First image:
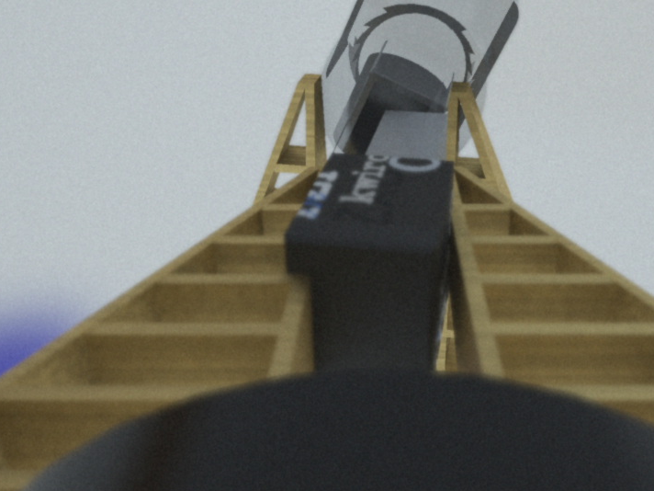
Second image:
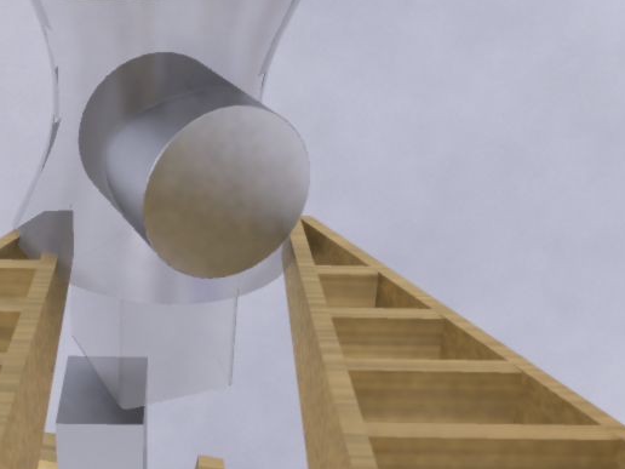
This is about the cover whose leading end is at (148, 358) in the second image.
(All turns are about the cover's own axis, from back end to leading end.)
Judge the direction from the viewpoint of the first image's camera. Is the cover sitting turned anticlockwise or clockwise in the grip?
clockwise
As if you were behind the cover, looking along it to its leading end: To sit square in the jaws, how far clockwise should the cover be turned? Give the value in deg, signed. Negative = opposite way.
24
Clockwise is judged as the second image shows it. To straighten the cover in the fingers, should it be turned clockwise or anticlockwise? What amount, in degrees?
clockwise, 24 degrees
